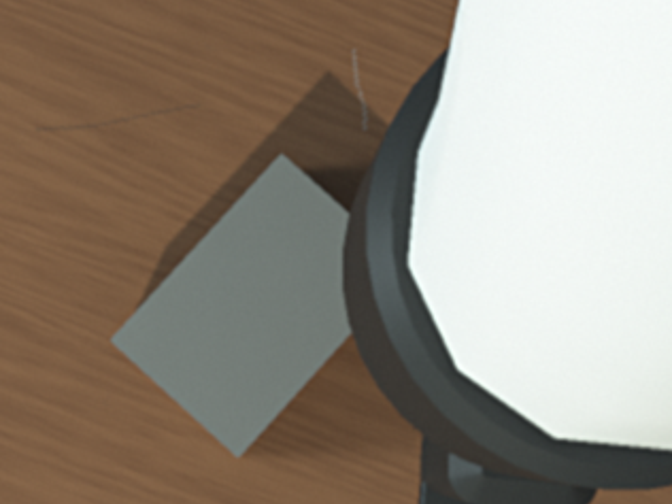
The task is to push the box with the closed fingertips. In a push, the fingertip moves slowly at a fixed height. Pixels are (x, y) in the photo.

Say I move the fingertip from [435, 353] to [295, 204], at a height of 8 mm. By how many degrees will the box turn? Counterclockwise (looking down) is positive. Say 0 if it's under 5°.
53
